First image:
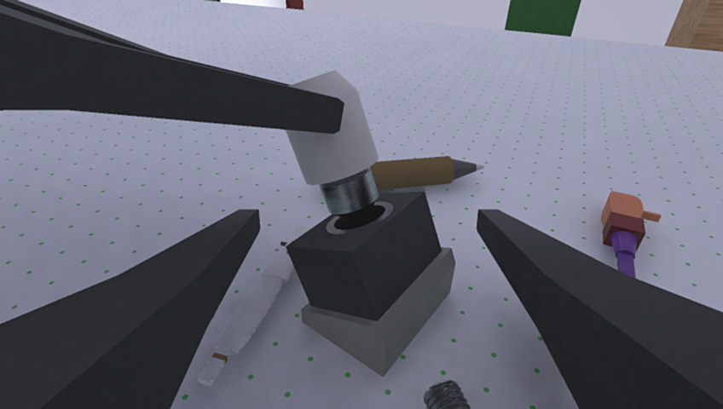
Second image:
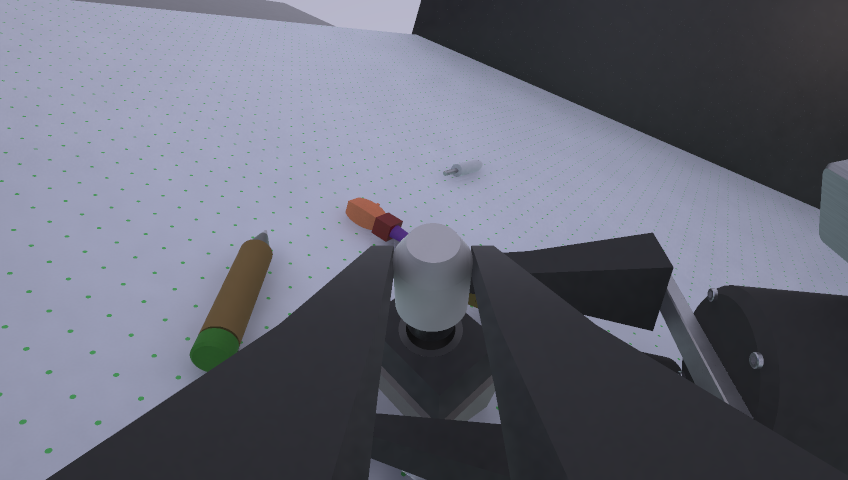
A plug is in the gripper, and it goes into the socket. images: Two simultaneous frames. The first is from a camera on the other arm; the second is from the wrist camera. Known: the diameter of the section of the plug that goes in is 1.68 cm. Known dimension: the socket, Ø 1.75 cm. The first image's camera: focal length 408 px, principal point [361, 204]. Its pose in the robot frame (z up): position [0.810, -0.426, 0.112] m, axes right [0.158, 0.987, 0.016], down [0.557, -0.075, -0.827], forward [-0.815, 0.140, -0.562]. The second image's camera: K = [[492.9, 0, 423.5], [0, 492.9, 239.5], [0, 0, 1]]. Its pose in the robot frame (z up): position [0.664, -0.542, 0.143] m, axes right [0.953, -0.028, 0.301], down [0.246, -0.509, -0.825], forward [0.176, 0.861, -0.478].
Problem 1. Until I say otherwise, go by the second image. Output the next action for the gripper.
It's lined up and straight, so push it straight in.
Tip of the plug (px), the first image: [356, 209]
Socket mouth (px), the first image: [359, 217]
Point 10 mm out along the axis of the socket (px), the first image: [349, 188]
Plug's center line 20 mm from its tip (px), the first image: [335, 150]
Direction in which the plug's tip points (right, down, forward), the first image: [0.31, 0.90, 0.32]
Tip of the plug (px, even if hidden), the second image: [430, 324]
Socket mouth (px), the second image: [430, 328]
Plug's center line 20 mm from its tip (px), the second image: [431, 289]
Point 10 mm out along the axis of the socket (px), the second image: [431, 312]
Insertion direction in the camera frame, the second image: [0.00, 0.68, 0.73]
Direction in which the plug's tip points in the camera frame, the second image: [-0.01, 0.68, 0.73]
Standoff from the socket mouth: 2.8 mm
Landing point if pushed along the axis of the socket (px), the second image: [430, 328]
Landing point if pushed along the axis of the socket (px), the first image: [358, 217]
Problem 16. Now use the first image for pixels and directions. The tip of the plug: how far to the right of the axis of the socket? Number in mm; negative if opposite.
-0.2
